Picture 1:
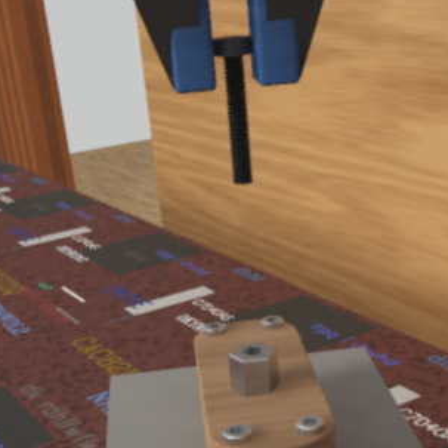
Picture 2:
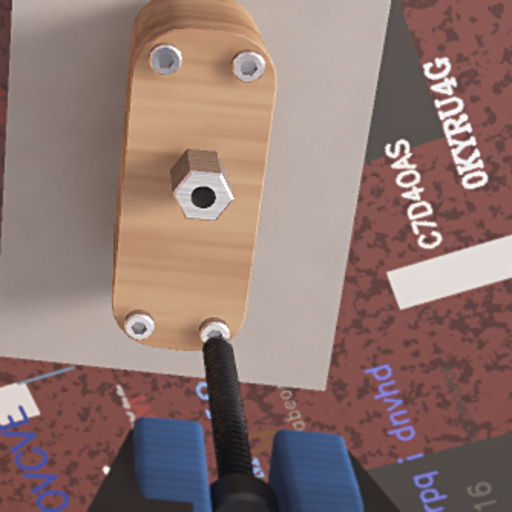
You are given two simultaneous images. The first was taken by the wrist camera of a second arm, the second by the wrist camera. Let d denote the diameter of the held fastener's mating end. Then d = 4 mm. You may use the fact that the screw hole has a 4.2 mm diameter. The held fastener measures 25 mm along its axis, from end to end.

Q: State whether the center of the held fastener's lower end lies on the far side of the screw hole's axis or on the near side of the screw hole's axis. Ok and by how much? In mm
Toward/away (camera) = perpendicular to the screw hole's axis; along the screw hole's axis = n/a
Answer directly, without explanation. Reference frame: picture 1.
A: 1.9 mm to the far side
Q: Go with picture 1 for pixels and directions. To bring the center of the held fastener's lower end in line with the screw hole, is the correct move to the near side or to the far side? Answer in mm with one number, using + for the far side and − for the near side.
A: -1.9
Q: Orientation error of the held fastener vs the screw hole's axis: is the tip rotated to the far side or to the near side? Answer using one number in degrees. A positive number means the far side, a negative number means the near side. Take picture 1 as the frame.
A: 0.0
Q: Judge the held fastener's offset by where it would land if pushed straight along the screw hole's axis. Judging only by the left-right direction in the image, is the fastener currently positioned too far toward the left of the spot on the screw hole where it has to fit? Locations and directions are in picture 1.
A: No
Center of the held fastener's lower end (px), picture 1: (243, 182)
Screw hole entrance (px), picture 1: (252, 350)
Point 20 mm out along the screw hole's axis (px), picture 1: (245, 257)
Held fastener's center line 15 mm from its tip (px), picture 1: (236, 99)
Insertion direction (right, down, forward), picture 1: [0.06, 0.88, 0.48]
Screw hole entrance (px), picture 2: (203, 197)
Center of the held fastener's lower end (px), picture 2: (217, 348)
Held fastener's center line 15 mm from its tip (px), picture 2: (231, 442)
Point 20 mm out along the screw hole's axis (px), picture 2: (215, 269)
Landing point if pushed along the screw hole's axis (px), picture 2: (196, 206)
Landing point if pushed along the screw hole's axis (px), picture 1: (256, 347)
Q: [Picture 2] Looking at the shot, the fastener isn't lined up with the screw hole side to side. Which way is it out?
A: Left
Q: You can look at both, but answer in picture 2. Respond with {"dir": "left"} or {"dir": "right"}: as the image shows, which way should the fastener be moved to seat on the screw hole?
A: {"dir": "right"}
